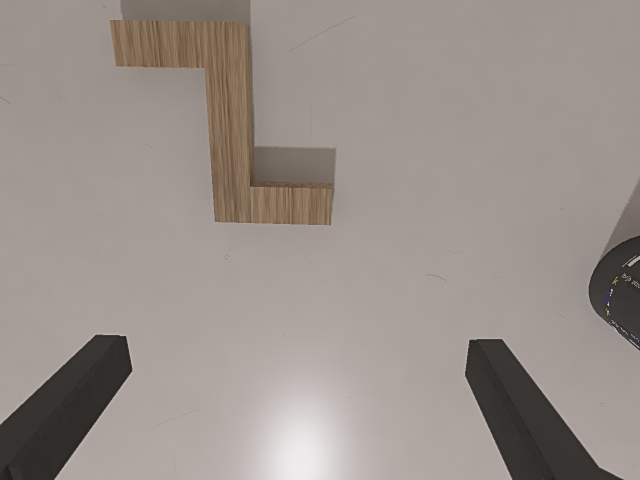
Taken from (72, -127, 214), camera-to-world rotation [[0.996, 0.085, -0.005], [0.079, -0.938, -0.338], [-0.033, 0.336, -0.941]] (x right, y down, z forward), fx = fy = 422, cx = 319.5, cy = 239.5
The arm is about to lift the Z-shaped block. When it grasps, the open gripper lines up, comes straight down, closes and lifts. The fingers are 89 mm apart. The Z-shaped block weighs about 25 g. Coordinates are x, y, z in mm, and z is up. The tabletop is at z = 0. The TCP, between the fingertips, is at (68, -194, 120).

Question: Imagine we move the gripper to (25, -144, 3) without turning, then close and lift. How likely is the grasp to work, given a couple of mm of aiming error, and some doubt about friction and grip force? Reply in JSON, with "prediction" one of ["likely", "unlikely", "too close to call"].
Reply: {"prediction": "likely"}

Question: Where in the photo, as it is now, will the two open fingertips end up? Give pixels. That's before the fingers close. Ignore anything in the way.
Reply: (144, 119) and (326, 118)

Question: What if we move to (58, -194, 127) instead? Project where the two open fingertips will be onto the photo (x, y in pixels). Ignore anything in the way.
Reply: (78, 367) and (437, 372)

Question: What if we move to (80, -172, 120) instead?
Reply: (170, 284) and (531, 287)
